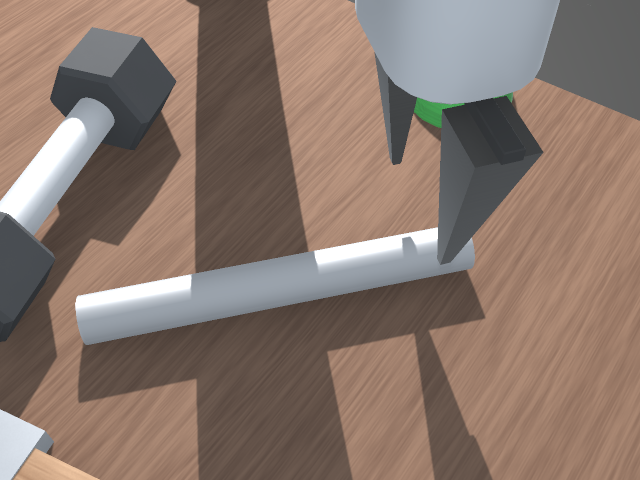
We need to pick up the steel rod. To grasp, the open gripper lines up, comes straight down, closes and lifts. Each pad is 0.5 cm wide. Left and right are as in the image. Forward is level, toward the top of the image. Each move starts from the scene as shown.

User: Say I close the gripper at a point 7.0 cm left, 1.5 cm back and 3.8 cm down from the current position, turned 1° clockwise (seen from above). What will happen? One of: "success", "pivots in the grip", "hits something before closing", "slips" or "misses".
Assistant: success

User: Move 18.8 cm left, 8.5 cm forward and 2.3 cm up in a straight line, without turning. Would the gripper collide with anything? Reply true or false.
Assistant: false

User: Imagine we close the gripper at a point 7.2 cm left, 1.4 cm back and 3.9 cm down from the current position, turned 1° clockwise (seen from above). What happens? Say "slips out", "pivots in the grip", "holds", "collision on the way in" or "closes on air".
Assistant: holds
